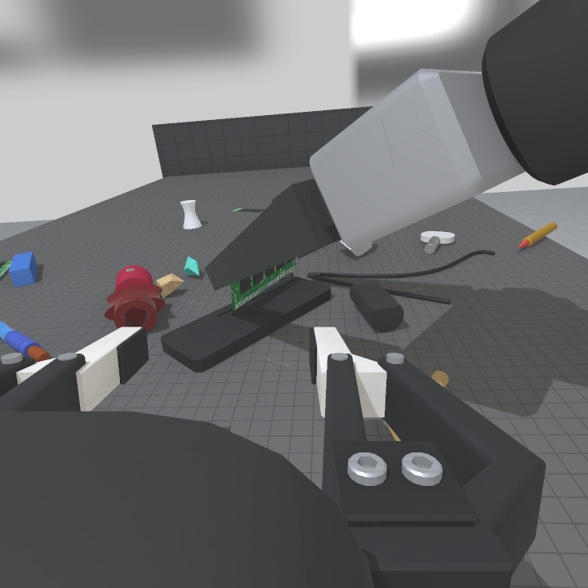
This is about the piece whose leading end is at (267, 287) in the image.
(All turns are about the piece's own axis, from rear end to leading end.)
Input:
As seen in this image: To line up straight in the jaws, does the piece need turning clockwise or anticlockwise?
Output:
Clockwise
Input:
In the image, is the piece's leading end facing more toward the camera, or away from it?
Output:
Away
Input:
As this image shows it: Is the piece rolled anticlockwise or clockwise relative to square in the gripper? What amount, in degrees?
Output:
Anticlockwise, 10.3 deg
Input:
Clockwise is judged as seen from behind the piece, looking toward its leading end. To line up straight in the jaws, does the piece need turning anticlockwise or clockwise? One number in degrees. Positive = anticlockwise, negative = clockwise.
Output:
-10.3
